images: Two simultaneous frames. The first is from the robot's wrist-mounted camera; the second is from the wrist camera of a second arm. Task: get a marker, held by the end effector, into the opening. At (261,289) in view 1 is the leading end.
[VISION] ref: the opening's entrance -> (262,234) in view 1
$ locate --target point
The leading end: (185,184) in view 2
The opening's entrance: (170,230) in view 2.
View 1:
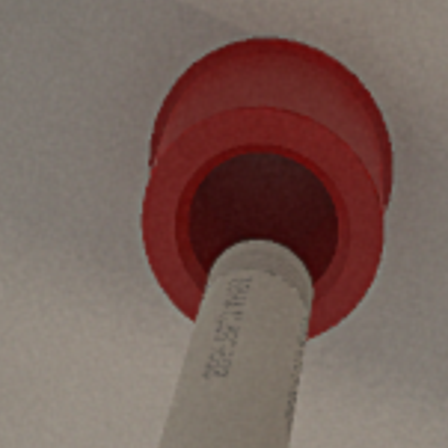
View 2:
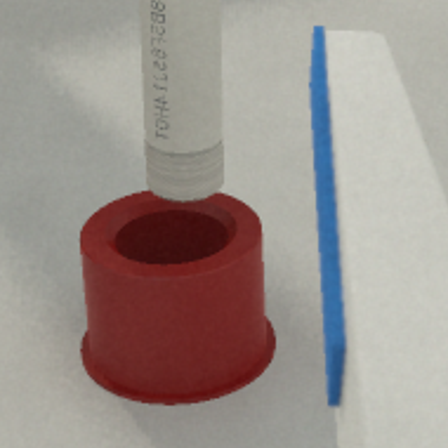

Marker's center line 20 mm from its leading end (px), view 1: (248,345)
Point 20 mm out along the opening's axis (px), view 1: (255,286)
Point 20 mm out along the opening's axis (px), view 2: (165,146)
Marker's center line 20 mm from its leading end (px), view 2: (182,101)
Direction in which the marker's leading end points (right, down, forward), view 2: [0.02, 0.90, 0.44]
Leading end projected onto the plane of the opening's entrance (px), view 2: (187,219)
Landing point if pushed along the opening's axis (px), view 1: (263,267)

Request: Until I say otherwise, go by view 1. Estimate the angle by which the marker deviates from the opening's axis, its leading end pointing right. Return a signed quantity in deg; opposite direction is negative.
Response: +2

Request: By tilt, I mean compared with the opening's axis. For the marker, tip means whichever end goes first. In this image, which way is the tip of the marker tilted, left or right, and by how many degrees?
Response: Right, 2 degrees

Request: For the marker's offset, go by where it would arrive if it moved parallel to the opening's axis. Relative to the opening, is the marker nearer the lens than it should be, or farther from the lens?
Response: Farther

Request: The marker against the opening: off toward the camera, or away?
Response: away

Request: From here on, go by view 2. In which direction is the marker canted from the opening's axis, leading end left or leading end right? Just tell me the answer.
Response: Left

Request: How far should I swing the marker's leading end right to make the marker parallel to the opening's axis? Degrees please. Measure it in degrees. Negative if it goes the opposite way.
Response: +2

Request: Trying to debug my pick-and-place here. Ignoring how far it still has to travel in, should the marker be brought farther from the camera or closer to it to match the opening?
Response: Closer

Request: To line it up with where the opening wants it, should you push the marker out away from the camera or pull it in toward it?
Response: Pull in
